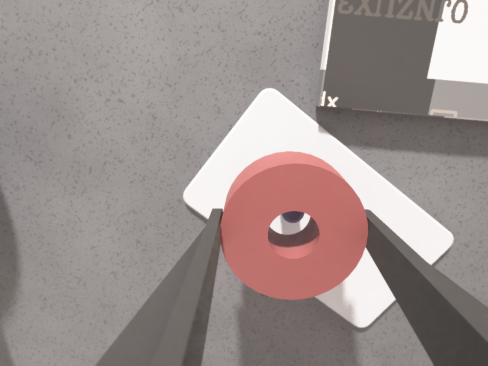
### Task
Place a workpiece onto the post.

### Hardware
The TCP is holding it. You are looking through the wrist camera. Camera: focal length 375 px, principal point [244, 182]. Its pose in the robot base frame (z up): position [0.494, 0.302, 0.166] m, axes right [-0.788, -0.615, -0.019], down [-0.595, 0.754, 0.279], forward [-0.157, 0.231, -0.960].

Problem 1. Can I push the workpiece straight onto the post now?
Yes. It's lined up and straight, so slide it straight on.

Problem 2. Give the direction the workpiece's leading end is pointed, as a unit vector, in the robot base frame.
[0.00, 0.00, -1.00]

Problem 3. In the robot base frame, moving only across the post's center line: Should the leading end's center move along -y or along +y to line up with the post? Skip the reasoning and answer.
-y

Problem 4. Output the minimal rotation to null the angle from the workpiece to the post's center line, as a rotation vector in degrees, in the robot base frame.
[0, 0, 0]

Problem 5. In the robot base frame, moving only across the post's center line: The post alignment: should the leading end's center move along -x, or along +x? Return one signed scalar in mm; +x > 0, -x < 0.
-1.8
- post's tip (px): [293, 214]
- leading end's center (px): [287, 213]
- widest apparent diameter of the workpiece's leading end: 128 px
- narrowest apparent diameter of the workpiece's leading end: 119 px
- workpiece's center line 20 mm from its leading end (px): [293, 235]
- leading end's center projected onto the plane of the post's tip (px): [287, 213]
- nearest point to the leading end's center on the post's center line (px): [293, 214]
